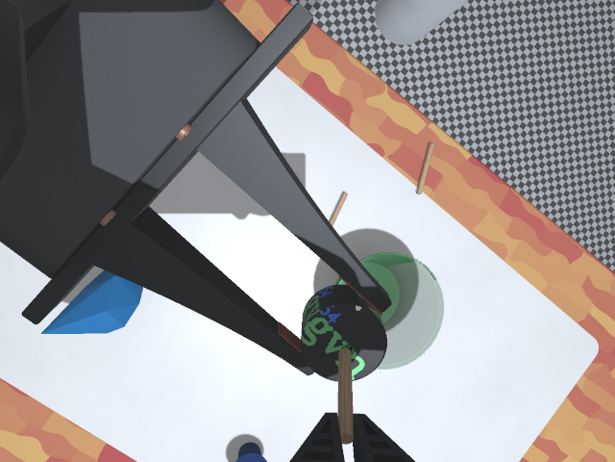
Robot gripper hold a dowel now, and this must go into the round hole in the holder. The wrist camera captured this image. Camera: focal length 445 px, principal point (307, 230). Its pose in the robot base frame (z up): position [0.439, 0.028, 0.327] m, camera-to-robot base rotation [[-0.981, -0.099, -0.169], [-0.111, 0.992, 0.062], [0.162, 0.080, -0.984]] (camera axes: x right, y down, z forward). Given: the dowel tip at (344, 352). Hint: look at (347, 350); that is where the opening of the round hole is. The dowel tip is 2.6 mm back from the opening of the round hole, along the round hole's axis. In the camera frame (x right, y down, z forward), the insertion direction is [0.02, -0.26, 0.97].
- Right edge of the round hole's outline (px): (354, 349)
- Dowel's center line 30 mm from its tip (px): (345, 412)
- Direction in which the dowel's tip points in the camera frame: [0.08, -0.25, 0.97]
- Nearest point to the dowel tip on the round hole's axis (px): (348, 354)
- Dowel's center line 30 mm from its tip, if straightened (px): (352, 413)
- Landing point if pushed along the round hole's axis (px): (344, 348)
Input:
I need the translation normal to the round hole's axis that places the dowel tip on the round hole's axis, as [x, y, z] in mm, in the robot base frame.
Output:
[-1.1, 0.5, 0.1]
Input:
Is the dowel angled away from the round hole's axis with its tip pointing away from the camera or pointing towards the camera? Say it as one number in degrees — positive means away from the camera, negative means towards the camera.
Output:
1
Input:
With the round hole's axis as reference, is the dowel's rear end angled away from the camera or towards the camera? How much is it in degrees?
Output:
Towards, 1 deg
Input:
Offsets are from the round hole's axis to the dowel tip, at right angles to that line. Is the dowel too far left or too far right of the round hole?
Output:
left
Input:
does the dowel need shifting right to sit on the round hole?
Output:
yes
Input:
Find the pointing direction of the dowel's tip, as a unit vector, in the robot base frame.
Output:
[-0.22, -0.19, -0.96]
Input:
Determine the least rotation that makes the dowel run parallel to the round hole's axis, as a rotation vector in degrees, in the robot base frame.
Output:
[0, -3, 1]
